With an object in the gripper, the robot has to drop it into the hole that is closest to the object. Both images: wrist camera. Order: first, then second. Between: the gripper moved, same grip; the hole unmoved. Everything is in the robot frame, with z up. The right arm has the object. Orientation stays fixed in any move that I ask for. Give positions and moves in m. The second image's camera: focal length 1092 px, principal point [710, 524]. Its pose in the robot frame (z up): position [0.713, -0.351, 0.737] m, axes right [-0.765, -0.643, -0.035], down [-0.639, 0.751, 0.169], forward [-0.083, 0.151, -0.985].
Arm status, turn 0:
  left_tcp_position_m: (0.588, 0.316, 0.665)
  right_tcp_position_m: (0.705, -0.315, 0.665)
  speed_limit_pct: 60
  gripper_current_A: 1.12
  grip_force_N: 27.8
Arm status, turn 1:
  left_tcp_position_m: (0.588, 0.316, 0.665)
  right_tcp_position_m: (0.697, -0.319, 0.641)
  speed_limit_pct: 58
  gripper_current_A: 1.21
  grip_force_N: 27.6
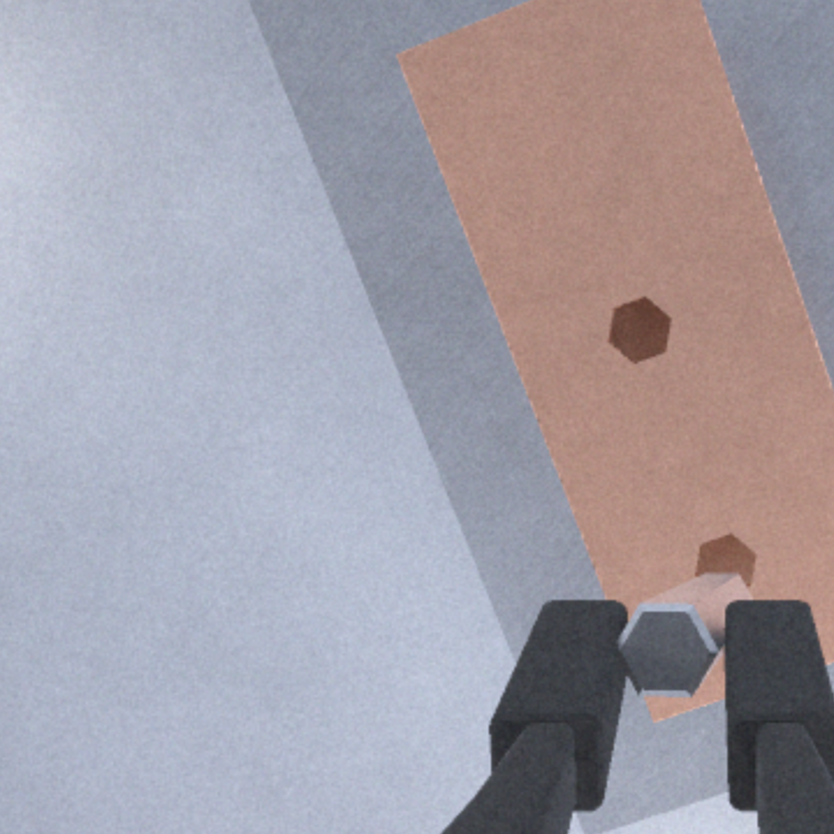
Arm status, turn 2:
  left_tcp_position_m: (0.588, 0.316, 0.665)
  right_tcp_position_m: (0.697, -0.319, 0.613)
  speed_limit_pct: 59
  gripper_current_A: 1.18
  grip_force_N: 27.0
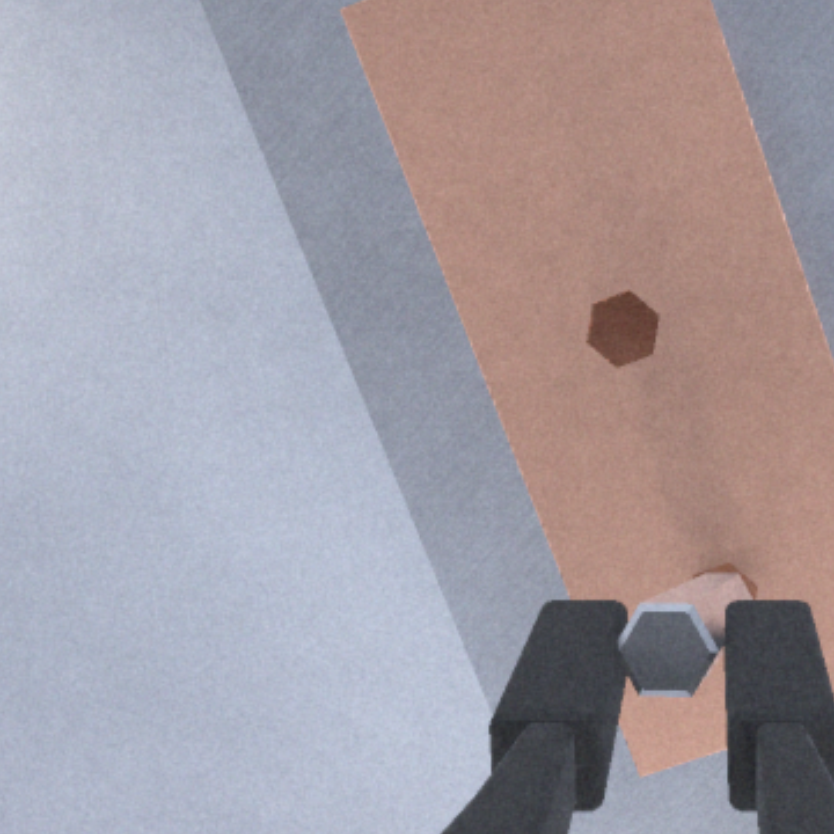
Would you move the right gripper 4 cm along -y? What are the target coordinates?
(0.697, -0.359, 0.613)

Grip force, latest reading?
27.0 N

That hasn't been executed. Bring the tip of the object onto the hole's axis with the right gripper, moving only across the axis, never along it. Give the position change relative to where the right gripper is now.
(0.000, 0.001, 0.000)
